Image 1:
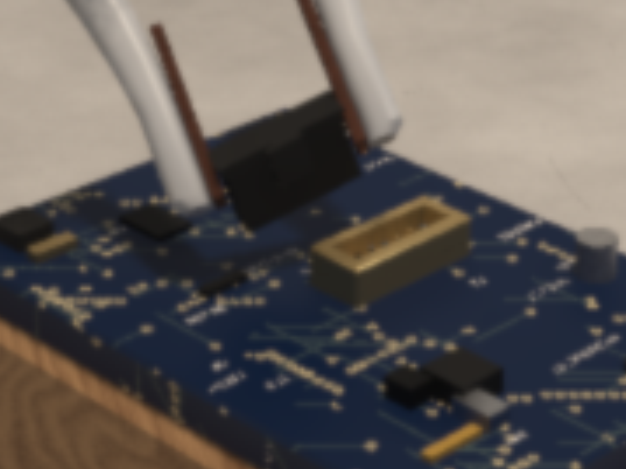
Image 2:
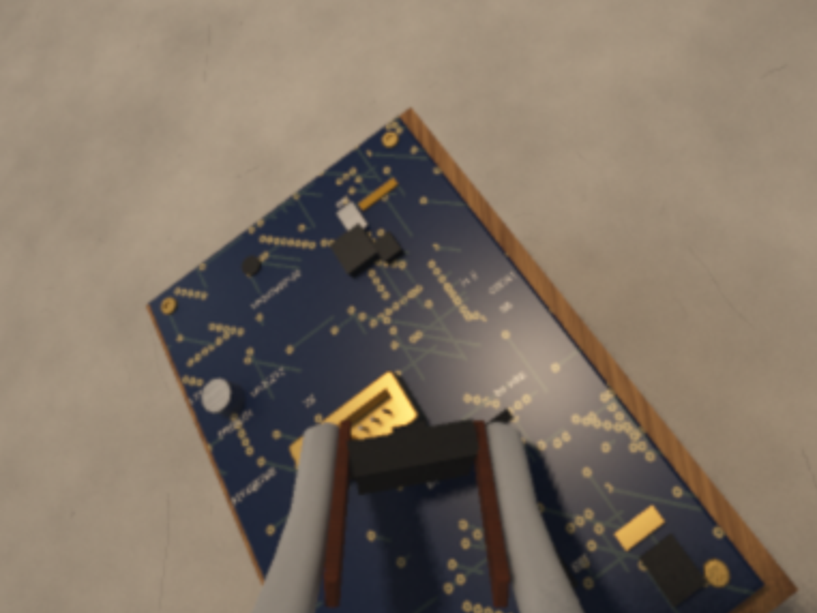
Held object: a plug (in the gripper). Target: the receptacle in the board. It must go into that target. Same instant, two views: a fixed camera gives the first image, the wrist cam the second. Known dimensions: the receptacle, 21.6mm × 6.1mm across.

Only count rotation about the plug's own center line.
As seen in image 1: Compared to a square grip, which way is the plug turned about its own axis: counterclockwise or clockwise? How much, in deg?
10° counterclockwise
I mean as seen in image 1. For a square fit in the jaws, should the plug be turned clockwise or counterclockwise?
clockwise
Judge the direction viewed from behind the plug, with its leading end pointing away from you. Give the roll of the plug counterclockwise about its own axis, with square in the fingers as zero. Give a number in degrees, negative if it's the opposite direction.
+10
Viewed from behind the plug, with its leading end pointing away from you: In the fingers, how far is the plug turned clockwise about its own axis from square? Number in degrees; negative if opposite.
-10
